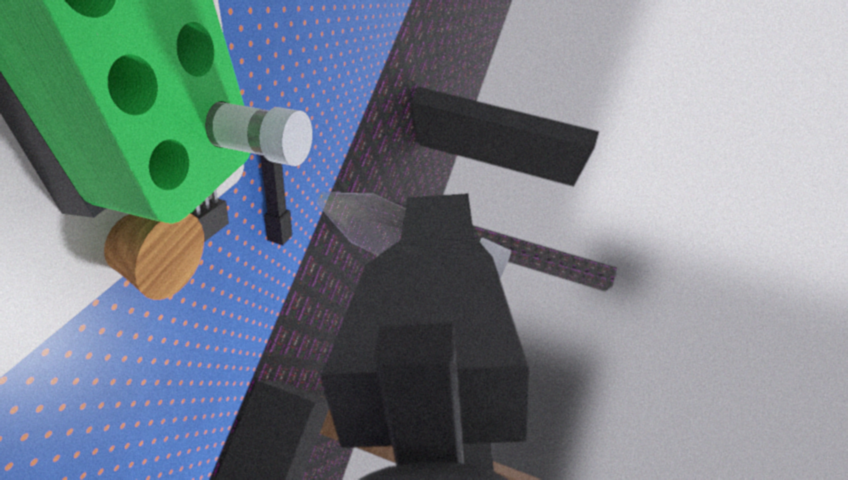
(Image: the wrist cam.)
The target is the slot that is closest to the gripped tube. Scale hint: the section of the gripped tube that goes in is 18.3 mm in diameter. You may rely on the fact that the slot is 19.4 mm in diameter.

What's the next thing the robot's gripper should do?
Tilt the gripped tube's rear end 12.6° up in the image and 8.5° closer to the camera, pivoting on its tip. Move the gripped tube 0.9 mm farther from the camera. Then guide it straight in.
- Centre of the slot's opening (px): x=170, y=165
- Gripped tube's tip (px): x=320, y=198
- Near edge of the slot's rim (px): x=149, y=160
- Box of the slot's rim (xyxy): [148, 139, 189, 190]
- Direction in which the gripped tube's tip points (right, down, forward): [-0.90, -0.42, 0.09]
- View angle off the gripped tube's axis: 71.8°
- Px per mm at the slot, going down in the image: 2.7
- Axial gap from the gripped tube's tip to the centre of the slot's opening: 63.9 mm
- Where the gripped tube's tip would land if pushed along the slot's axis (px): x=168, y=165
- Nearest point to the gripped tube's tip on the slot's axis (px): x=321, y=197
